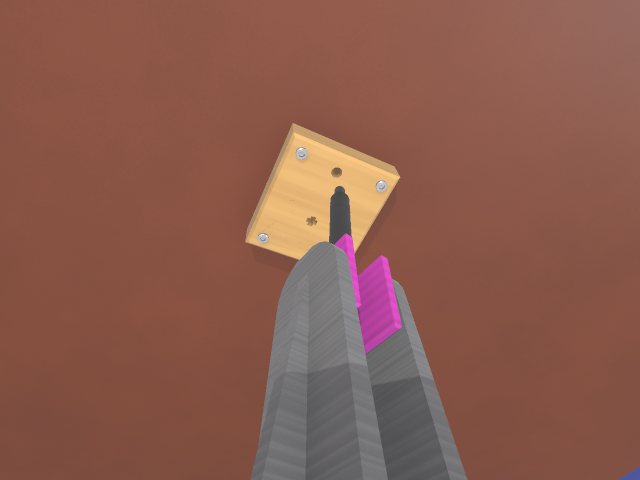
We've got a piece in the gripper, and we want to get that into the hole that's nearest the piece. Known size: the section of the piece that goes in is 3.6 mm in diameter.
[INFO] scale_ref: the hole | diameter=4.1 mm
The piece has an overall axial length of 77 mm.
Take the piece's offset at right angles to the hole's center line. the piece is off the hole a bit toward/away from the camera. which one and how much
away, 1.4 mm
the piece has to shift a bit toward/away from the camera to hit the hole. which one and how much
toward, 1.4 mm
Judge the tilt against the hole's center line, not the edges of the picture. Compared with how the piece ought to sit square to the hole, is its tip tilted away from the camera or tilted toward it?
Away from the camera
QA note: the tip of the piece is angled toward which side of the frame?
Right
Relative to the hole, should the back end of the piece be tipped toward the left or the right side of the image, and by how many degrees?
Toward the right side, 5 degrees
